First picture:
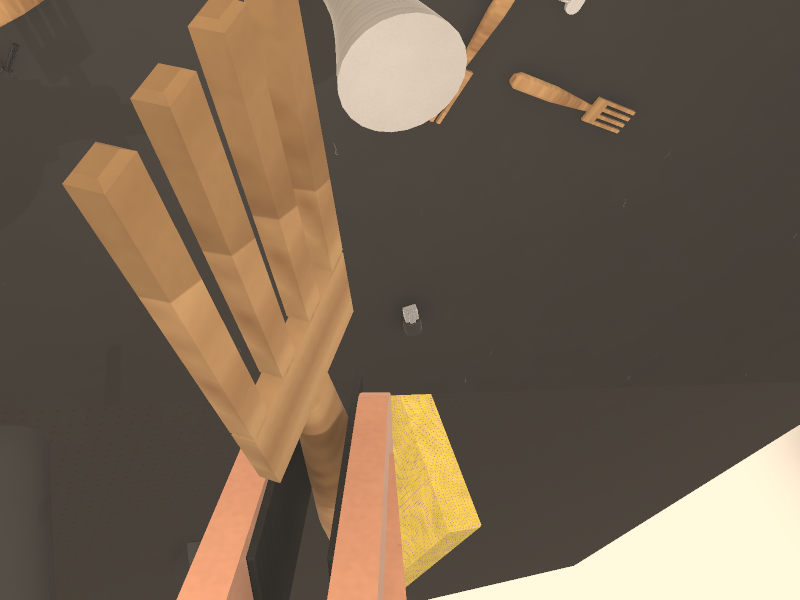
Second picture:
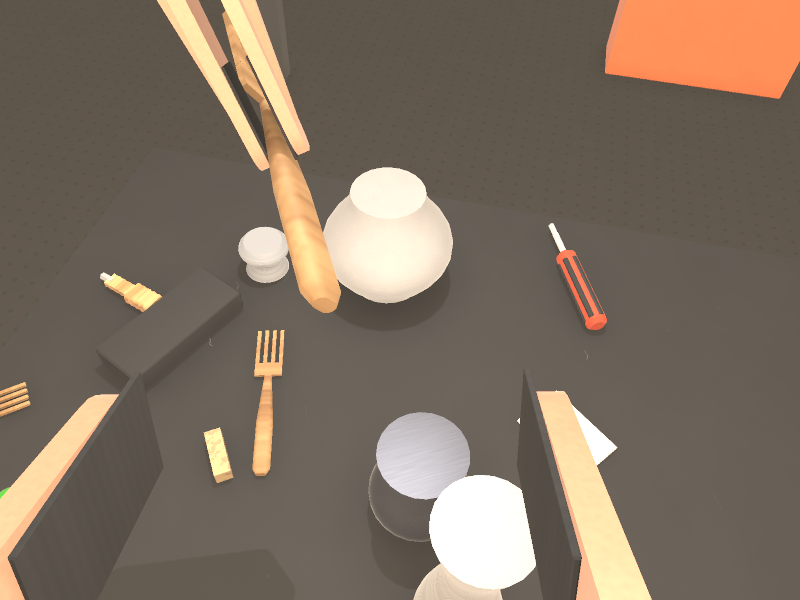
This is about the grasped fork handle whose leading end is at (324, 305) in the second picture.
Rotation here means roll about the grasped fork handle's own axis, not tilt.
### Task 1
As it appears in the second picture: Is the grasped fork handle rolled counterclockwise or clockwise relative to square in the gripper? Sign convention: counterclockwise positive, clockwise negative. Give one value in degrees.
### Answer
18

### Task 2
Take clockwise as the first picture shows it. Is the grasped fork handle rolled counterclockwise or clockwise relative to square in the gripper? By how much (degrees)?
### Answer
clockwise, 18°

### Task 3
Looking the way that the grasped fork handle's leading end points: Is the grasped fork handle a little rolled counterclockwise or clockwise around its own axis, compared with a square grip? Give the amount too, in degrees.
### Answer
clockwise, 18°
